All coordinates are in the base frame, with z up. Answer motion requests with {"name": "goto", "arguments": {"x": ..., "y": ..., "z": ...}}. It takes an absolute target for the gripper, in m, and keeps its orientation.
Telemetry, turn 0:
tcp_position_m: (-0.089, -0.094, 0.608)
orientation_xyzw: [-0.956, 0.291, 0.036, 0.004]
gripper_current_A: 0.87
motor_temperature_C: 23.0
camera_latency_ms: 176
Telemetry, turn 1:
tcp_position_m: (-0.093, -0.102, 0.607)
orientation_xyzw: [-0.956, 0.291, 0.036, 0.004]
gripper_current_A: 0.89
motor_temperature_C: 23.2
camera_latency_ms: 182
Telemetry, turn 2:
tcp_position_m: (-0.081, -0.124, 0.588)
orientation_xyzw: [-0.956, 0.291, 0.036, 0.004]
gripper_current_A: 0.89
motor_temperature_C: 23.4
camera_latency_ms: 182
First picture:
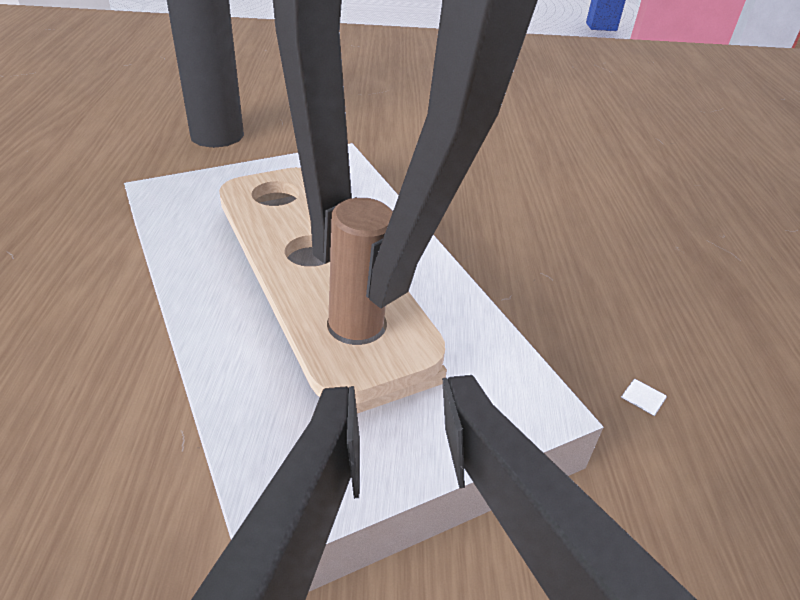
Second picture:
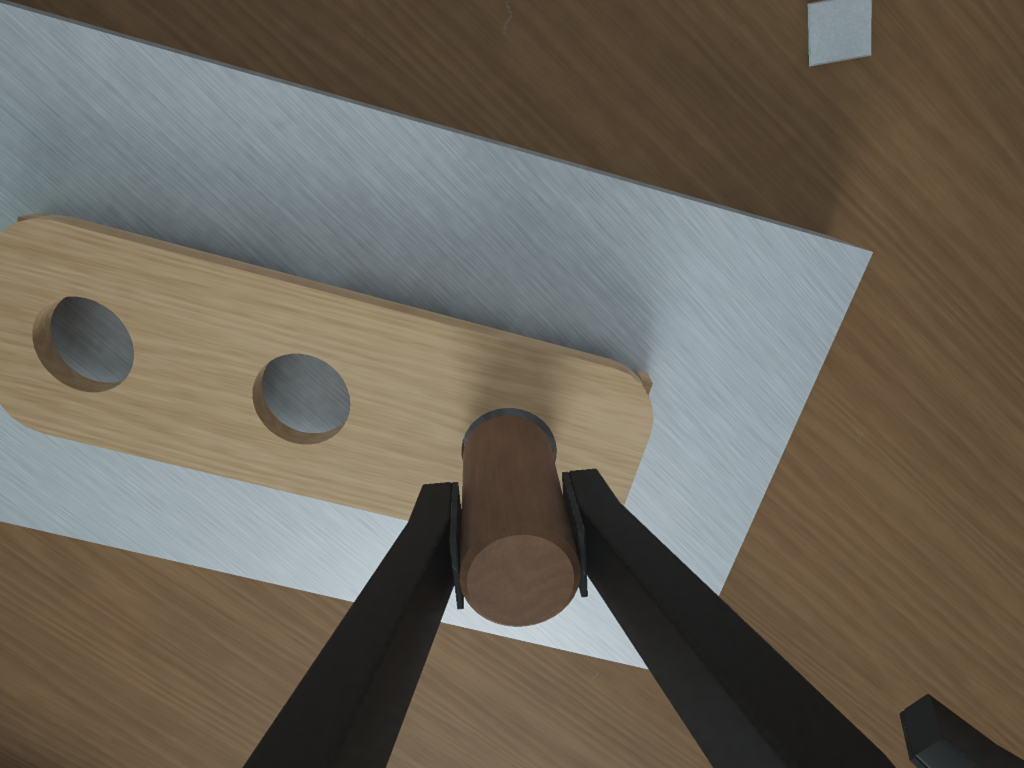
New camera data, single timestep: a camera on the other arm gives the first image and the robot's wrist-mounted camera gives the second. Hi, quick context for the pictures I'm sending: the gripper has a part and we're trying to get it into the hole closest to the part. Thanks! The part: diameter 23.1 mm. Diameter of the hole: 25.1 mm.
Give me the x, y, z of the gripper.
(-0.081, -0.124, 0.588)
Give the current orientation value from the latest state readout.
[-0.956, 0.291, 0.036, 0.004]
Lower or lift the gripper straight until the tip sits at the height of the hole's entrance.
{"name": "goto", "arguments": {"x": -0.081, "y": -0.124, "z": 0.587}}
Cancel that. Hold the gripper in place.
{"name": "goto", "arguments": {"x": -0.081, "y": -0.124, "z": 0.588}}
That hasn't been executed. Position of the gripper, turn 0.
(-0.089, -0.094, 0.608)
